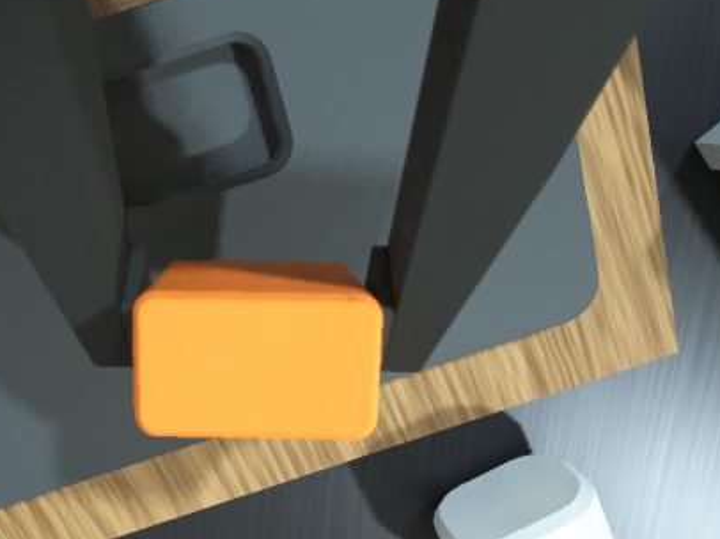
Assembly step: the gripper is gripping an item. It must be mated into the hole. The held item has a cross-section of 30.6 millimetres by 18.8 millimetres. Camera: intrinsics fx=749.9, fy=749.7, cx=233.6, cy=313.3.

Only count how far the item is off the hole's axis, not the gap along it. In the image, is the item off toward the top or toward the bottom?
Bottom

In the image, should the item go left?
Yes

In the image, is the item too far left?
No

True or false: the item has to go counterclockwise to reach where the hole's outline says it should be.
True.

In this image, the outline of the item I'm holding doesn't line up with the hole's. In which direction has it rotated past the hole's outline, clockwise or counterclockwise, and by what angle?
Clockwise, 18°.

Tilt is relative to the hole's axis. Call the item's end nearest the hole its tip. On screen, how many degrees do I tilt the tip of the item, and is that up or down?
5°, up

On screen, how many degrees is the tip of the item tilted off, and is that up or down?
5°, down

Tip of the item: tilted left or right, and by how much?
Right by 8°

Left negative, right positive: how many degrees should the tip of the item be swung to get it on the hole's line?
-8°
